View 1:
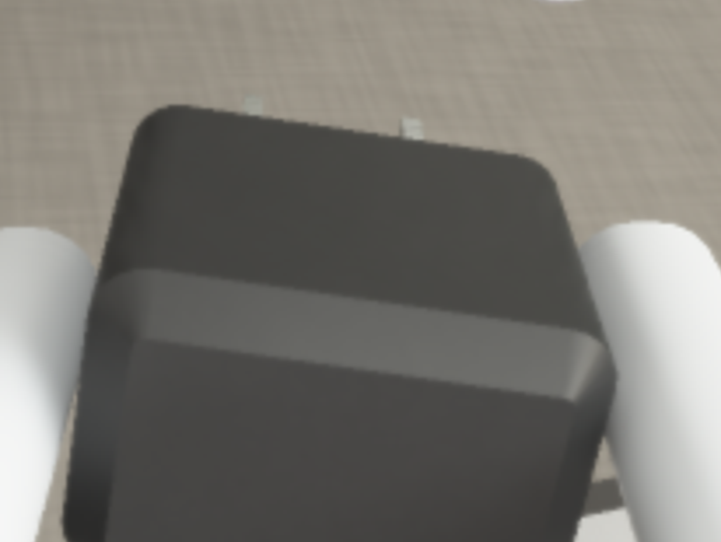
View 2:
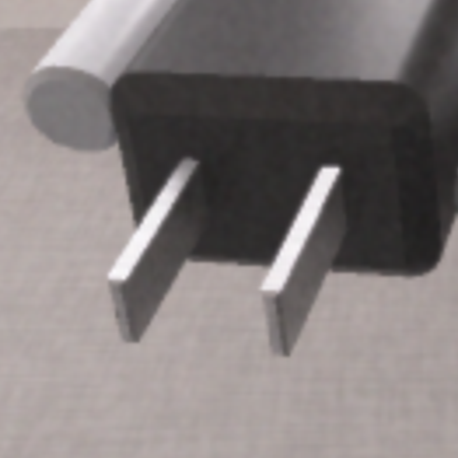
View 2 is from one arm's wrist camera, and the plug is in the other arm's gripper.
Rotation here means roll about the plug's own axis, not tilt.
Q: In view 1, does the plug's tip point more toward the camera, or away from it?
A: Away
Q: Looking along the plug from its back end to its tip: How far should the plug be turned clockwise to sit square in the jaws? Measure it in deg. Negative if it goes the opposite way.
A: -10.0
